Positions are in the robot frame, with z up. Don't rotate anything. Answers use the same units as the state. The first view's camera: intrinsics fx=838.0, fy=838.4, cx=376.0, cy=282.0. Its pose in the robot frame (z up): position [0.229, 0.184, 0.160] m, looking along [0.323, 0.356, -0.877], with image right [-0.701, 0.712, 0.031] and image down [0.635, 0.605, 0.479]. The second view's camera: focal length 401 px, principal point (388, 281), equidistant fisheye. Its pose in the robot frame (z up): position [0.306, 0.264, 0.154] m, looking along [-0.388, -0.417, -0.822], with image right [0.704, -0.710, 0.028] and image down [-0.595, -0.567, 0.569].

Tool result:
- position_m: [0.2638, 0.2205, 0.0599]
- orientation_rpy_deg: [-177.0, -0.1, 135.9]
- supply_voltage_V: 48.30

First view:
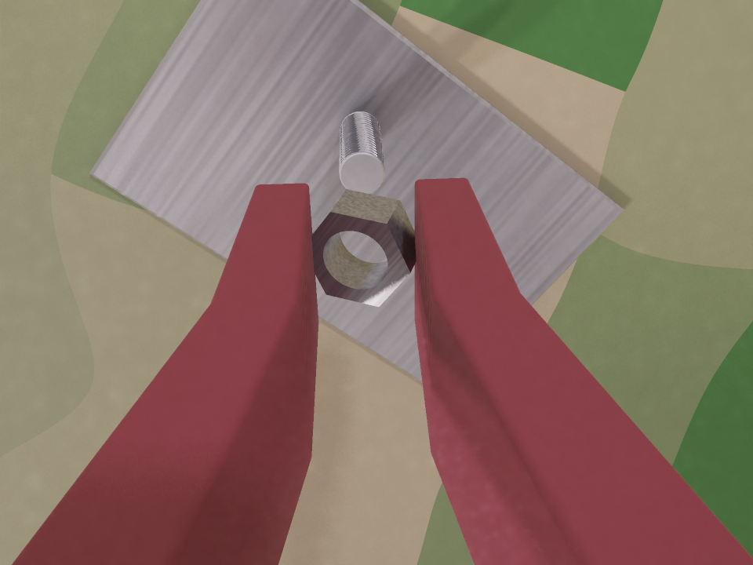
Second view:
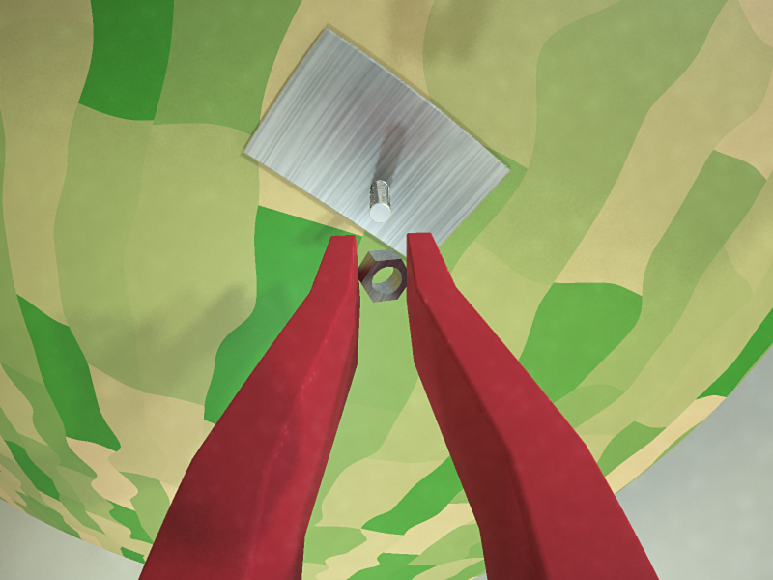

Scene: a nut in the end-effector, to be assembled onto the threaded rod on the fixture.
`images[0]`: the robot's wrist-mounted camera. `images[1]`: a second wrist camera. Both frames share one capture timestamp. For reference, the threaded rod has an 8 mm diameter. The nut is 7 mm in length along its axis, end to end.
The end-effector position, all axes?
[0.2638, 0.2205, 0.0599]
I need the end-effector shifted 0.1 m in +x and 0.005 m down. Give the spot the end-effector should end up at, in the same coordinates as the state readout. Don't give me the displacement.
[0.3638, 0.2205, 0.0549]
